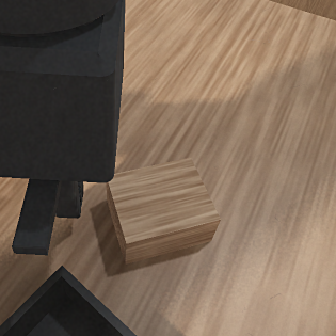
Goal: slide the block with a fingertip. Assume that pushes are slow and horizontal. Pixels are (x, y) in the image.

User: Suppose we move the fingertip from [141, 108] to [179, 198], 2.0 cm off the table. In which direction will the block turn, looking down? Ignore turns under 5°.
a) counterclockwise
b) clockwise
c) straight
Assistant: b
